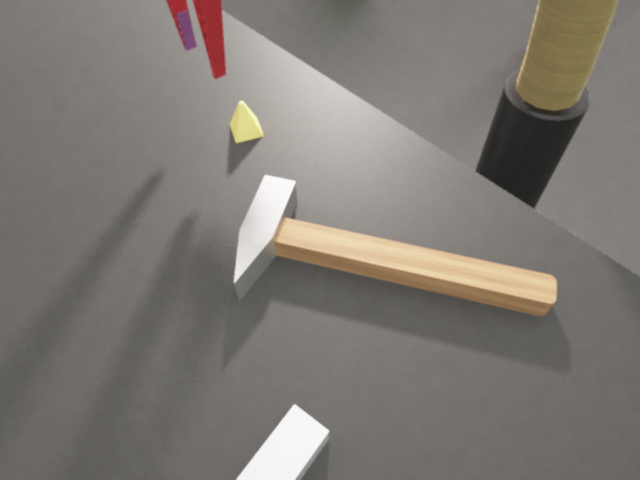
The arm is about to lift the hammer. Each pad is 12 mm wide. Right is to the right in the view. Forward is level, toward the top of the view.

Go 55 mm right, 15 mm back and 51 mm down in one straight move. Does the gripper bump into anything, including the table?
No.
